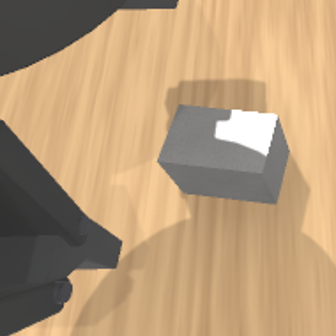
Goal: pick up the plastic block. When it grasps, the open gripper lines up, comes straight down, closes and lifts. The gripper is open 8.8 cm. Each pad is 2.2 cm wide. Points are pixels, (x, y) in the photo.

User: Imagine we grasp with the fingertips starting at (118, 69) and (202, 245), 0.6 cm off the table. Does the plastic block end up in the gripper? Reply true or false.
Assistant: false
